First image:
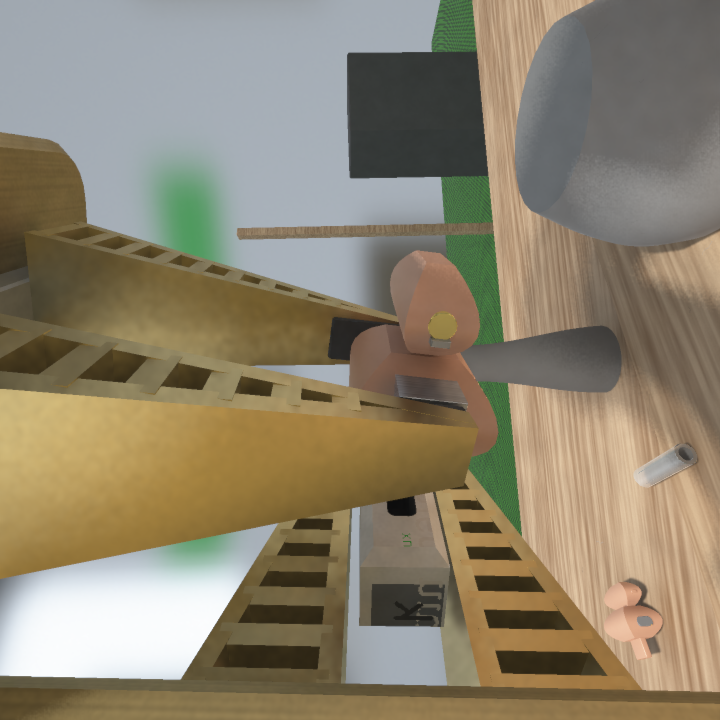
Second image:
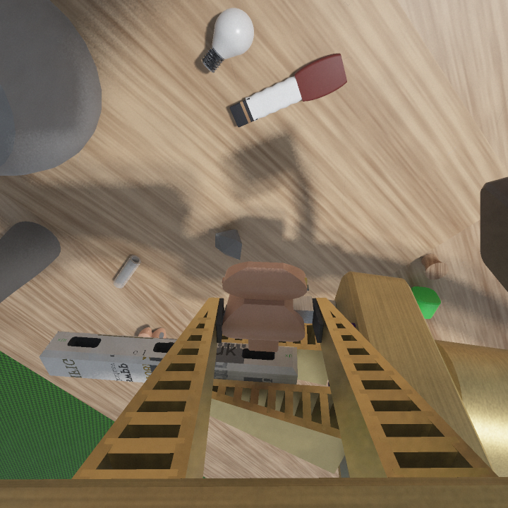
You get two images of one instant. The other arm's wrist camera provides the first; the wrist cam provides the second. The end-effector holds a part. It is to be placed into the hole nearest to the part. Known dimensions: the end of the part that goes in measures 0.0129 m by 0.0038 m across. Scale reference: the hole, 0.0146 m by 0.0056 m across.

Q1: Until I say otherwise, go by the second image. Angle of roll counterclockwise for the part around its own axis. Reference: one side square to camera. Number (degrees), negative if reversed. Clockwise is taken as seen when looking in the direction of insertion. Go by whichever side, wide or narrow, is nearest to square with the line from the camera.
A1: -2

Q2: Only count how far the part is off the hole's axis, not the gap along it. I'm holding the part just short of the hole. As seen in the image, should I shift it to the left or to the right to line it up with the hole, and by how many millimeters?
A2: To the left, 2.1 mm

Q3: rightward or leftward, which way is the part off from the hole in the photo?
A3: rightward

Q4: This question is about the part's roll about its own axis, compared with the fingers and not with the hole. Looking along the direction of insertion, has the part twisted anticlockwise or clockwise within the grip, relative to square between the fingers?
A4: clockwise

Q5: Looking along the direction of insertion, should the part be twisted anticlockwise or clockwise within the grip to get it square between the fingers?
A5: anticlockwise

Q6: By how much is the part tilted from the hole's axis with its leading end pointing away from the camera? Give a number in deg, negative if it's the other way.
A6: -6

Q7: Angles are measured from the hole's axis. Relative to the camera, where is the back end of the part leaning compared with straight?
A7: Away from the camera

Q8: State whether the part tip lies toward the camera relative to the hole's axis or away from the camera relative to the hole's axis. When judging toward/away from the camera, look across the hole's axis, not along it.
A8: Toward

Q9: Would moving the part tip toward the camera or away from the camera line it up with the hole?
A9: Away
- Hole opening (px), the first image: (399, 491)
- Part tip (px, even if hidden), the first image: (395, 474)
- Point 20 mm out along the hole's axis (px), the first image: (404, 402)
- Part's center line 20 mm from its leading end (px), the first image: (412, 379)
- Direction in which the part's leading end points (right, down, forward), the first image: [-0.12, 0.93, 0.35]
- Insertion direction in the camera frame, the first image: [-0.01, 0.93, 0.36]
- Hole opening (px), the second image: (258, 354)
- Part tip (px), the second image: (263, 348)
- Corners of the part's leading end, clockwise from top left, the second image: (249, 344), (277, 346), (277, 352), (248, 350)
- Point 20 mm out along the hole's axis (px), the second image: (258, 322)
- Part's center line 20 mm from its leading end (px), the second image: (264, 311)
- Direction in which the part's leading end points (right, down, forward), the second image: [-0.01, 0.88, 0.48]
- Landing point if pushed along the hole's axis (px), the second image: (263, 356)
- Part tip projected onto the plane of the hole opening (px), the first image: (394, 498)

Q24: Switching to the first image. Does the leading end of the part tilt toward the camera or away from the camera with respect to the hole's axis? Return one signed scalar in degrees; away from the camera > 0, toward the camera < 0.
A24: -1
